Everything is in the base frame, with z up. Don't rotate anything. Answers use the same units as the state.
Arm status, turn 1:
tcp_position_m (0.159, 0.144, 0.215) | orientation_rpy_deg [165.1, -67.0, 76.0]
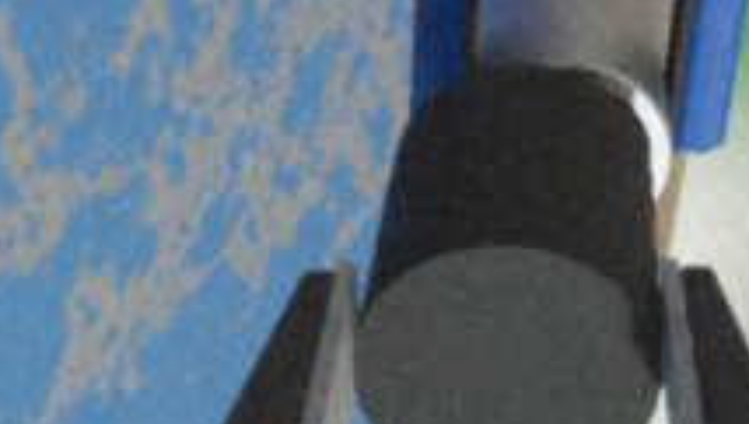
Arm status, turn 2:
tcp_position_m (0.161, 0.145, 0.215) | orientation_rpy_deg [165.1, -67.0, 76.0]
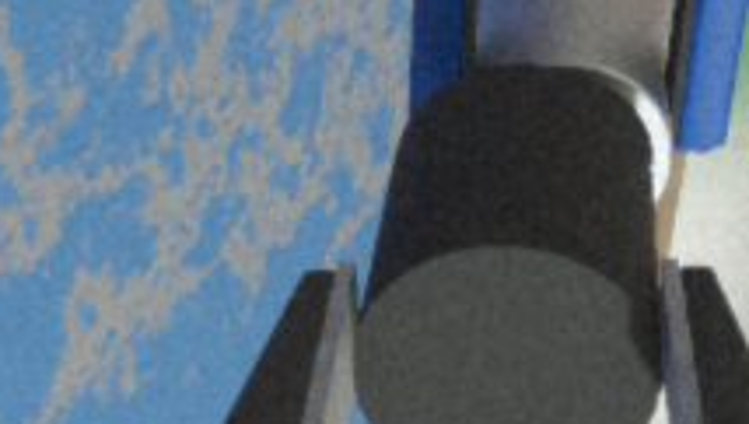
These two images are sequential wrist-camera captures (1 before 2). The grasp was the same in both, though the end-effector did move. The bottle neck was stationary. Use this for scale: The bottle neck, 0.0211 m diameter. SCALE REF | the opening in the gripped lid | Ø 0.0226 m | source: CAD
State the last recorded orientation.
[165.1, -67.0, 76.0]
